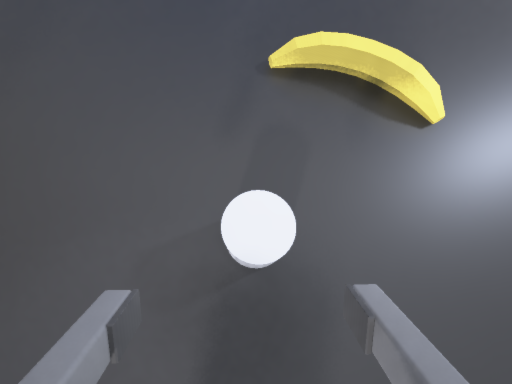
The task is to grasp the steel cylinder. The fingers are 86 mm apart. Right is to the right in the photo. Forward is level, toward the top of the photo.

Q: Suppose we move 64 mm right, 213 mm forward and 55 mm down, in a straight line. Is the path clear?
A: No.

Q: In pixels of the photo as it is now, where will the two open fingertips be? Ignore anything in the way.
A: (270, 40) and (364, 42)

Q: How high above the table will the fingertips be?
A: 18 mm

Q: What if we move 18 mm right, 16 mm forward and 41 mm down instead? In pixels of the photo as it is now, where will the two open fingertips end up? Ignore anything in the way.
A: (201, 269) and (345, 267)

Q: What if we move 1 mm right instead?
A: (143, 304) and (345, 299)

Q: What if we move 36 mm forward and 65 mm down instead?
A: (183, 241) and (305, 239)

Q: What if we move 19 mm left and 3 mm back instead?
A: (93, 313) and (301, 307)

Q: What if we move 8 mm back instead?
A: (138, 326) and (345, 320)

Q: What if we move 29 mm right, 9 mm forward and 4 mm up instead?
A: (210, 281) and (409, 277)

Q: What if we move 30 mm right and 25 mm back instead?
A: (208, 374) and (422, 366)
